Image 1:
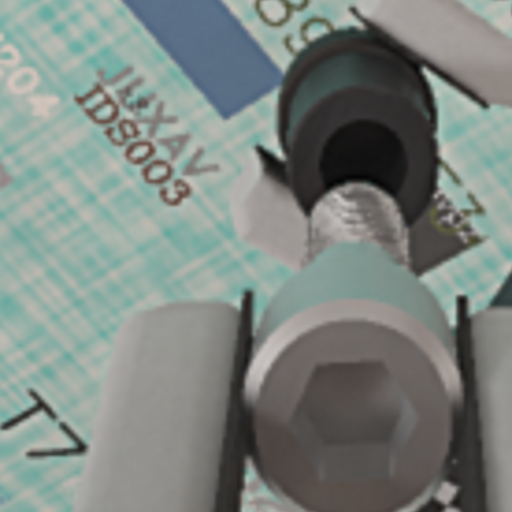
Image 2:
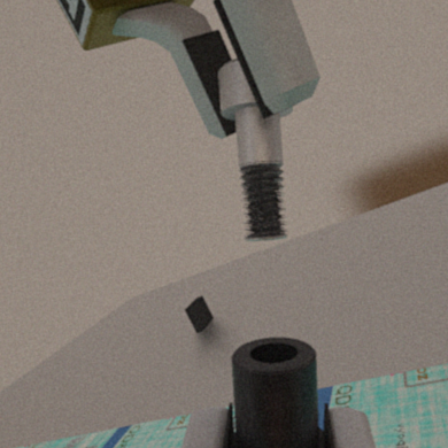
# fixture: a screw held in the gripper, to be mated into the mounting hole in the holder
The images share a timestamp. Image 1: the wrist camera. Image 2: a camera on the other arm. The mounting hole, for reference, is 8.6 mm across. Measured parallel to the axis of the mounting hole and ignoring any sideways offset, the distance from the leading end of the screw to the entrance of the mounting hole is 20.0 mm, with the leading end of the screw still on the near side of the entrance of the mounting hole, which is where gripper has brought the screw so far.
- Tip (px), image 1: (356, 232)
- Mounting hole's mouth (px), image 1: (363, 164)
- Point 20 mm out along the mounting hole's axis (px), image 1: (374, 238)
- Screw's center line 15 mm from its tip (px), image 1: (355, 311)
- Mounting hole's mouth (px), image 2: (273, 352)
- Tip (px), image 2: (266, 238)
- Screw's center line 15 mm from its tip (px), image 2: (260, 152)
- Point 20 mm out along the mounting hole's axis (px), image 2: (268, 239)
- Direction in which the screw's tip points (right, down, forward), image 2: [0.07, 1.00, 0.05]
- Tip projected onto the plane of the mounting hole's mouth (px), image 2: (271, 349)
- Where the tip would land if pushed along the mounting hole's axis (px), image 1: (348, 160)

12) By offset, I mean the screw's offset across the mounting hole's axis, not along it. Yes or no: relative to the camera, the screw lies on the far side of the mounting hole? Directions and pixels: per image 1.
No

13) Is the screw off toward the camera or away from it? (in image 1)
toward

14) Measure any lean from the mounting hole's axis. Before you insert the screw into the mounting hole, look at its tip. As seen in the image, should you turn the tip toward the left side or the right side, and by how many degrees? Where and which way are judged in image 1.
The left side, 2.6 degrees

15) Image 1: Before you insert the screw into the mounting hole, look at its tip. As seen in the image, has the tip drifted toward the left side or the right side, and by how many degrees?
The right side, 2.6 degrees

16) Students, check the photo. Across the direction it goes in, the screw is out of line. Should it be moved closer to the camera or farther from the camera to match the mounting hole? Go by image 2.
Closer

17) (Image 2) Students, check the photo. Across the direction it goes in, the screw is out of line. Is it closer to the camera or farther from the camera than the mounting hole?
Farther
